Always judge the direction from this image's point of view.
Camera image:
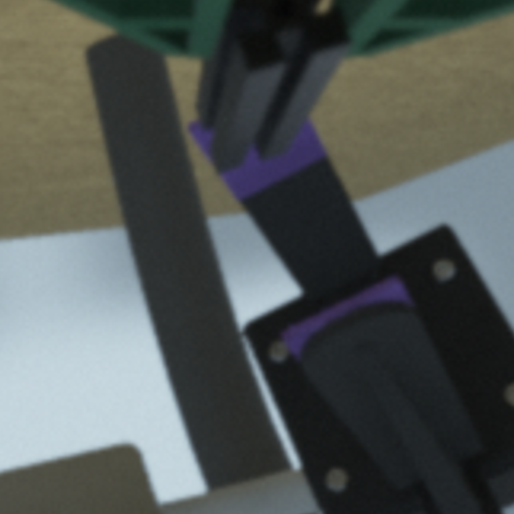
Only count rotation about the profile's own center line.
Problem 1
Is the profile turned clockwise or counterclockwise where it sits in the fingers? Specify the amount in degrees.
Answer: 16.6° counterclockwise
